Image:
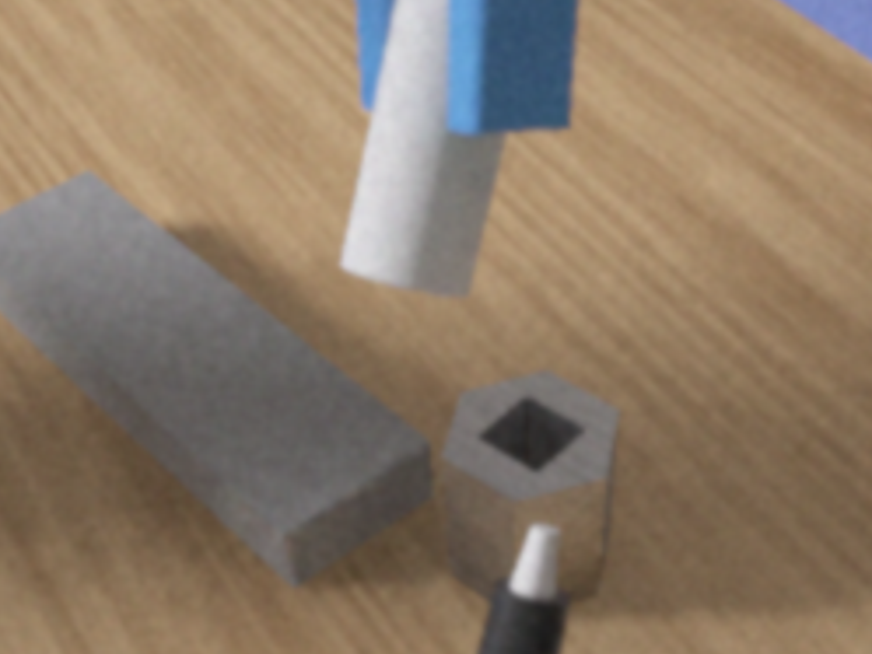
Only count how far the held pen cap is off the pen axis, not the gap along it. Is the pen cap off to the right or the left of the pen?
It's off to the left.
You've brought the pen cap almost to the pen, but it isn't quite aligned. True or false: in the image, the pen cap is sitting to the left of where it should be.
True
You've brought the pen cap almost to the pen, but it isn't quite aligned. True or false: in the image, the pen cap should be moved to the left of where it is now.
False
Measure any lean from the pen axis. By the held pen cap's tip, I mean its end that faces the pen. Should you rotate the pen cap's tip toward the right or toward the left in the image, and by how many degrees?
Toward the right, 3°
